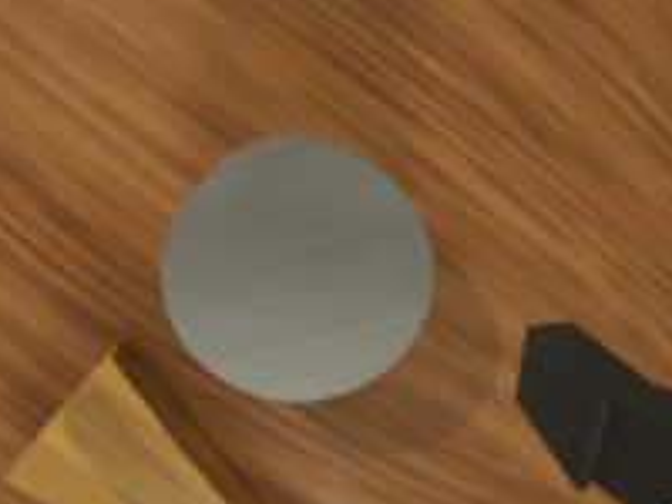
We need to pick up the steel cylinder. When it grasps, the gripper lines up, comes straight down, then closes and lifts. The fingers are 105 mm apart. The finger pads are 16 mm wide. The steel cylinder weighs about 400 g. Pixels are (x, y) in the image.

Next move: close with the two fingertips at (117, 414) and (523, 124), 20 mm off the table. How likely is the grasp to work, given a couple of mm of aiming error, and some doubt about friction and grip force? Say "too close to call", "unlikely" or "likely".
likely
